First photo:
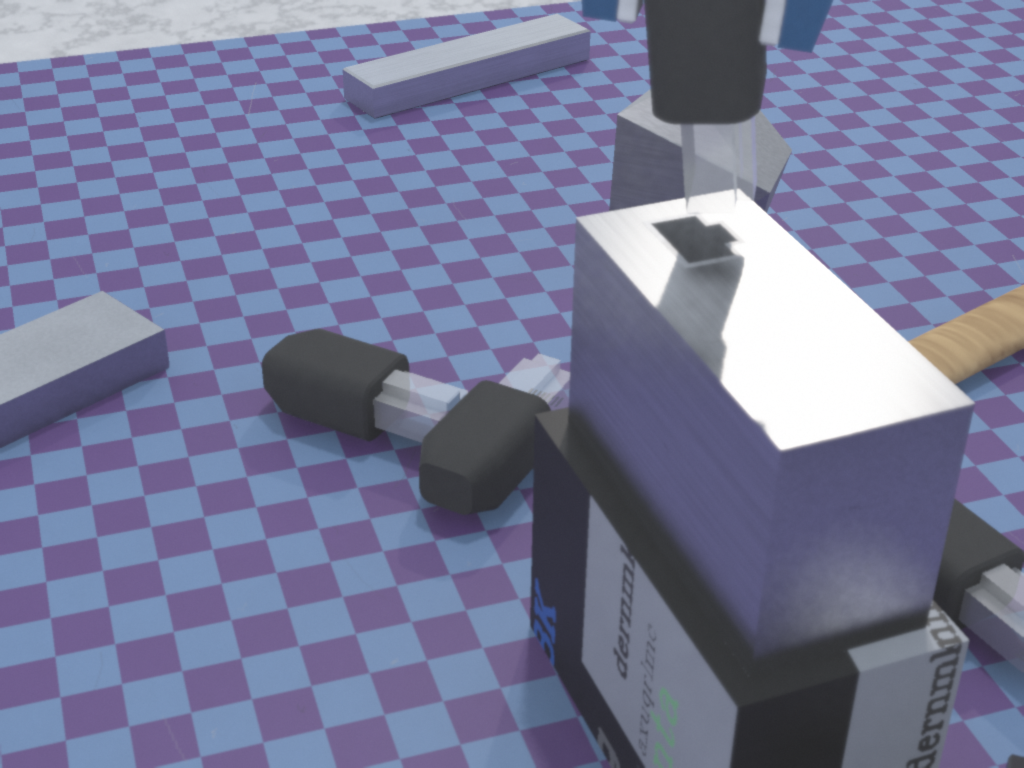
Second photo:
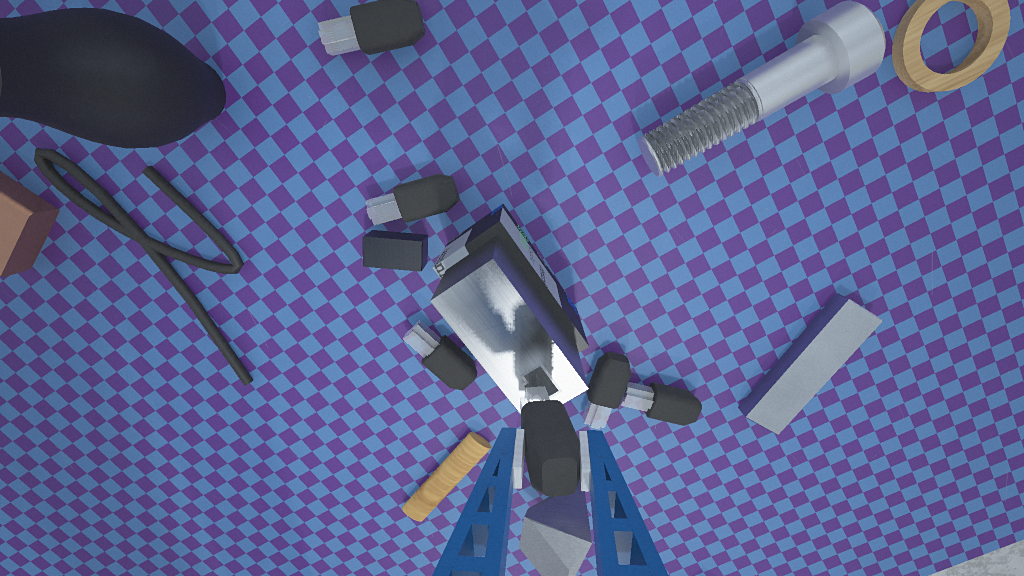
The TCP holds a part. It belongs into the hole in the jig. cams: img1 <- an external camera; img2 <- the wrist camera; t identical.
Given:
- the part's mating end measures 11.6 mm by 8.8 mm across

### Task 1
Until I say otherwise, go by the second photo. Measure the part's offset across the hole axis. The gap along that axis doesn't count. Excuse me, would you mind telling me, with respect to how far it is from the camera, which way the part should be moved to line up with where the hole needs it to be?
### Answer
Nearer the camera
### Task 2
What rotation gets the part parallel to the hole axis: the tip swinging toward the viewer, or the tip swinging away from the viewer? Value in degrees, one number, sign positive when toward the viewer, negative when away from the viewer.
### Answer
5
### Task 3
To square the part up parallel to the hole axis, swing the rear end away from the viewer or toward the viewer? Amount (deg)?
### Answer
away, 5 degrees
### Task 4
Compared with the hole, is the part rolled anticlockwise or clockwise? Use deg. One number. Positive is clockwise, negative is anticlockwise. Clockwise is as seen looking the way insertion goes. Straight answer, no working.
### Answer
33
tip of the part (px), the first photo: (715, 192)
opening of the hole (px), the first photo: (692, 239)
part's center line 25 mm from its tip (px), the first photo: (706, 24)
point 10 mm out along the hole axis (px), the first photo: (697, 173)
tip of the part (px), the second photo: (535, 401)
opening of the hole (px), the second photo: (541, 383)
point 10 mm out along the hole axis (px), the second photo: (542, 399)
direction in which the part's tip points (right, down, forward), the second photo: [-0.10, -0.24, 0.97]
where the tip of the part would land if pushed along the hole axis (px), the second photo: (535, 393)
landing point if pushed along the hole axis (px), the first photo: (711, 227)
